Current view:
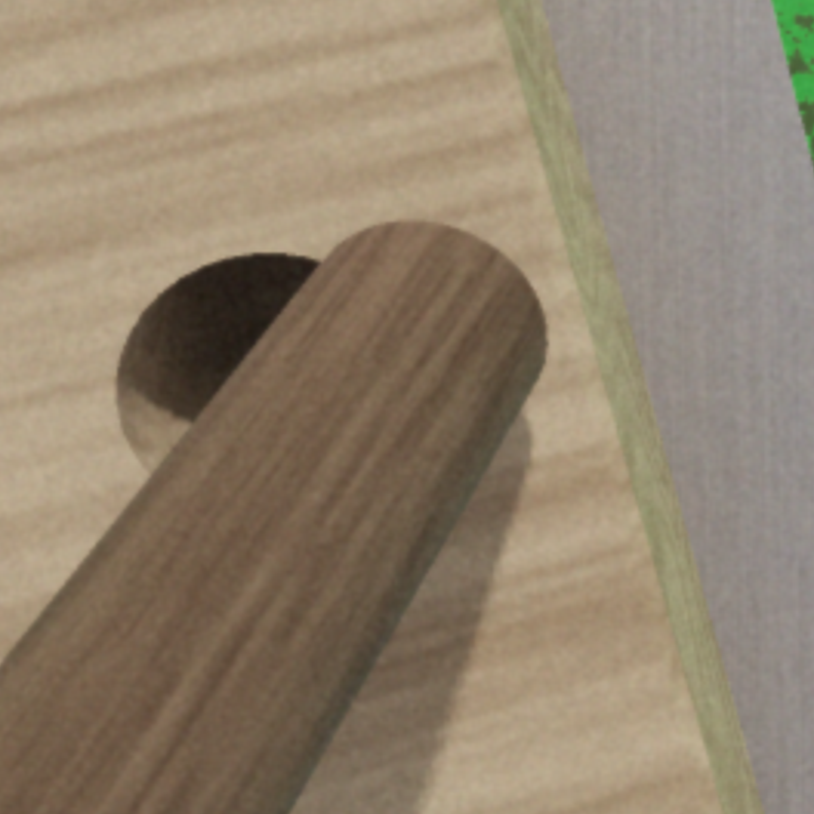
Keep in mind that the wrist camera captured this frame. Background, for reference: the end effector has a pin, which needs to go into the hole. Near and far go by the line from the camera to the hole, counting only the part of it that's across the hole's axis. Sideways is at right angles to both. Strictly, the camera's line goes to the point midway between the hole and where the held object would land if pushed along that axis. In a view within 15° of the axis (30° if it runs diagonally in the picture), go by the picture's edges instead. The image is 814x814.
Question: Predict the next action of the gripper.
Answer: Swing the pin's back end 9 deg right and 18 deg toward the camera, pivoting on its leading end. Shift the pin 6.8 mm left and 8.1 mm away from the camera. Then slide it straight in.
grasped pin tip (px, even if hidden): (435, 315)
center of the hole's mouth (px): (268, 388)
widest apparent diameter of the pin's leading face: 197 px
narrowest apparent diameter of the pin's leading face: 161 px
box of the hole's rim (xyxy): [116, 253, 416, 522]
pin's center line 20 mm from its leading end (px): (296, 520)
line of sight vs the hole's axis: 18 deg
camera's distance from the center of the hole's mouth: 15.2 cm
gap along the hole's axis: 4.6 mm
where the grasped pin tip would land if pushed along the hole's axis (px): (441, 294)
